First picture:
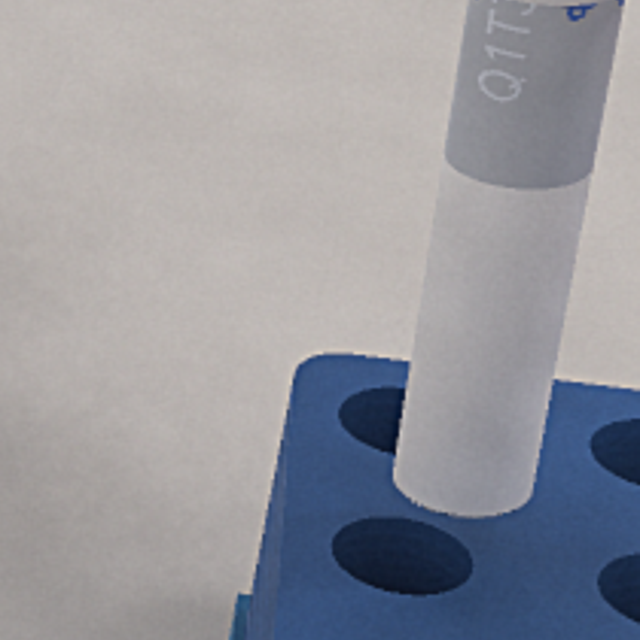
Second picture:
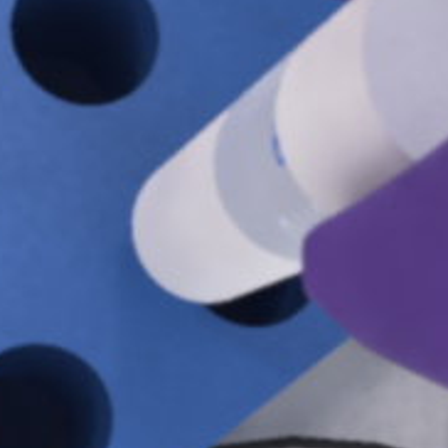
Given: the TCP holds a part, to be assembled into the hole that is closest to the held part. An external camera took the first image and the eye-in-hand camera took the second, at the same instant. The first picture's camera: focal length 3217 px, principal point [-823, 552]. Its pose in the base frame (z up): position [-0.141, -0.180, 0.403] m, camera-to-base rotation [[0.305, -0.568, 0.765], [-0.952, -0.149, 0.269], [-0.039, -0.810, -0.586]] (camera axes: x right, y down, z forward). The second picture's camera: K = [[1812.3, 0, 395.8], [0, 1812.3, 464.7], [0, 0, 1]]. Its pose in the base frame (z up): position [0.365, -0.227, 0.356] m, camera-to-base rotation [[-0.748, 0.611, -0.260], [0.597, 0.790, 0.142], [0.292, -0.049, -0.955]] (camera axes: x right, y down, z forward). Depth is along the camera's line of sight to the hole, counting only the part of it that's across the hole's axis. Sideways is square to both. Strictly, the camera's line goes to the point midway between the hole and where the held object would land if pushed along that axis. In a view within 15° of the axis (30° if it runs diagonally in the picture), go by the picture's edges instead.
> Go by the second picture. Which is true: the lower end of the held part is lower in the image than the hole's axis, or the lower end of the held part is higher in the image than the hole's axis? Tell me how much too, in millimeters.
Higher, 1.5 mm

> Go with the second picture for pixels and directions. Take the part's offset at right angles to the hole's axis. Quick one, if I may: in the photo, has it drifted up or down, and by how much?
Up, 1.5 mm

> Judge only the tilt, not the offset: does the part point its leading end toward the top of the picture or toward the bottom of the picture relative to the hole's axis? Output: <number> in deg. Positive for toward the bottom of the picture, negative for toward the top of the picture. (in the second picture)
-3.3

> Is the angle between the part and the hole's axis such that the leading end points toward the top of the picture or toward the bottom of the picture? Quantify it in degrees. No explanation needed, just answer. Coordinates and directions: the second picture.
Up, 3.3°

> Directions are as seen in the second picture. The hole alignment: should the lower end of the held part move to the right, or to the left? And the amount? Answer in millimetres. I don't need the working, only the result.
Right, 9.0 mm

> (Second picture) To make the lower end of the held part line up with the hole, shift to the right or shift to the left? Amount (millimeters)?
Right, 9.0 mm

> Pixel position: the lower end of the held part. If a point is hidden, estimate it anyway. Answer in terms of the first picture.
[461, 486]

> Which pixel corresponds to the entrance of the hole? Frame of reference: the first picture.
[401, 555]

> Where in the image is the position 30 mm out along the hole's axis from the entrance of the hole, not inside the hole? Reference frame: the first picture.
[439, 392]

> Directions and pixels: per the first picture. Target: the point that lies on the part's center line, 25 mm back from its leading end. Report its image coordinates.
[485, 345]

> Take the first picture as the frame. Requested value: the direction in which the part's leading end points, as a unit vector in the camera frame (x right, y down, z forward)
[0.07, 0.83, 0.55]

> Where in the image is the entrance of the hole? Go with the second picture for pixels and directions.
[253, 255]

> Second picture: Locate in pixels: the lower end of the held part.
[204, 229]

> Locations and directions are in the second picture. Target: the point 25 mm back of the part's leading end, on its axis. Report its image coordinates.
[244, 205]

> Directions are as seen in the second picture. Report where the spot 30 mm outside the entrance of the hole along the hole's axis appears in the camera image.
[305, 217]

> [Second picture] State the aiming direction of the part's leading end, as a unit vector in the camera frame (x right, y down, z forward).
[-0.29, -0.01, 0.96]

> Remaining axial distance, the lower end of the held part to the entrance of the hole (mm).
10.0 mm

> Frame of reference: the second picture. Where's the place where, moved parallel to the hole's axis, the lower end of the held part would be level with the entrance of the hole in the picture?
[191, 241]

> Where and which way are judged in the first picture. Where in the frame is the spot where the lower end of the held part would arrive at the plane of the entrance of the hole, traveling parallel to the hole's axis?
[448, 539]
